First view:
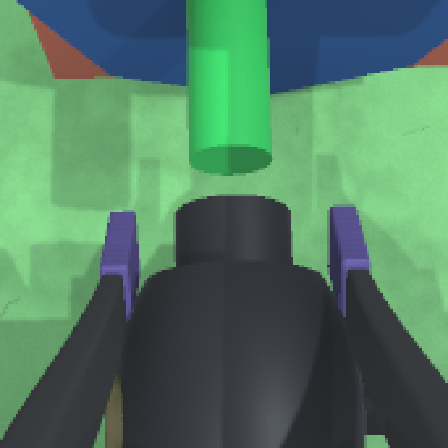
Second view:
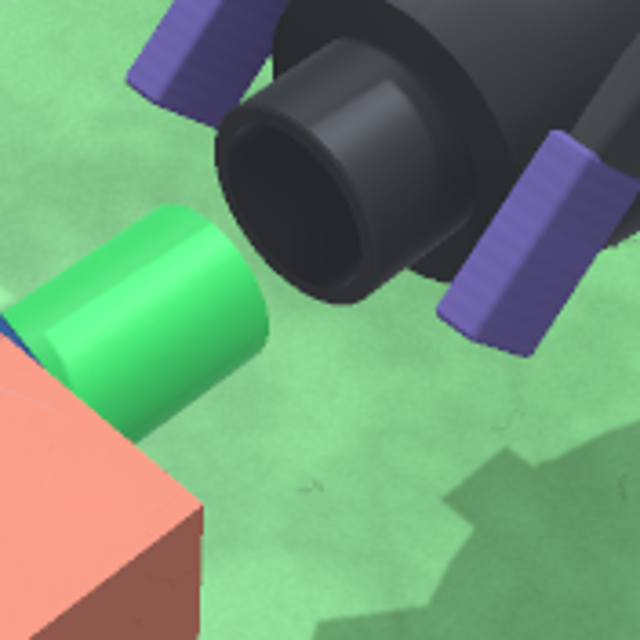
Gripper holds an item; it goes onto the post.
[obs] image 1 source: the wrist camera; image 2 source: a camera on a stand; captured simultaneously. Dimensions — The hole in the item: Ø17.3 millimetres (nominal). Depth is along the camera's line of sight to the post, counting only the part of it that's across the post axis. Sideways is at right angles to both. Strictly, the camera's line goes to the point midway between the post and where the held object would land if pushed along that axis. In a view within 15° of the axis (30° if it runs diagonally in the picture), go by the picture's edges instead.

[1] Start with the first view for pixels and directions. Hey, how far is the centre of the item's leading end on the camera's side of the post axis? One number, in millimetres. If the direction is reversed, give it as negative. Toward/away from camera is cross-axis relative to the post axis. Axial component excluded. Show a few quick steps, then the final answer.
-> The first view: leading end at (232, 212), post at (230, 160)
The second view: leading end at (292, 206), post at (206, 281)
Let g be the gap along the axis, d the offset away from the first view's camera, and s the offset to the right in the first view
s ≈ 0.0 mm
In the first view it looks 9.6 mm out along the axis: 0.93 g + 0.36 d = 9.6
In the second view it looks 10.3 mm out along the axis: 0.88 g - 0.4 d - 0.26 s = 10.3
Solving: g = 11.0 mm, d = -1.6 mm
Answer: 1.6

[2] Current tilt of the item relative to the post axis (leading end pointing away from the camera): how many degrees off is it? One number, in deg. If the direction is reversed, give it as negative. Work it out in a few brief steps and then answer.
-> If it were straight, the item would be seen about 72° from end-on
It's seen about 72° from end-on
Its back end leans 72 - 72 = 0°
Answer: 0

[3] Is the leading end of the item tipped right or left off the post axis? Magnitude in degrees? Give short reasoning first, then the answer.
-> Leading end at (232, 212)
30 mm back along its center line: (236, 377)
If it were straight, that would be at (237, 377)
The difference has a component of 0.0 px left
At about 5.76 px/mm, that's 0.0 / 5.76 = 0.0 mm
Its back end leans asin(0.0 / 30) = 0° that way
Answer: 0°
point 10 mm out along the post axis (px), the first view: (232, 210)
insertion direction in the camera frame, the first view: [-0.01, -0.94, 0.34]
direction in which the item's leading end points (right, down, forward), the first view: [-0.01, -0.94, 0.34]
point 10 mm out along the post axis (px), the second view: (284, 225)
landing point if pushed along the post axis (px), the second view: (206, 267)
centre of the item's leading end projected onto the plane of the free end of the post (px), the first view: (230, 157)
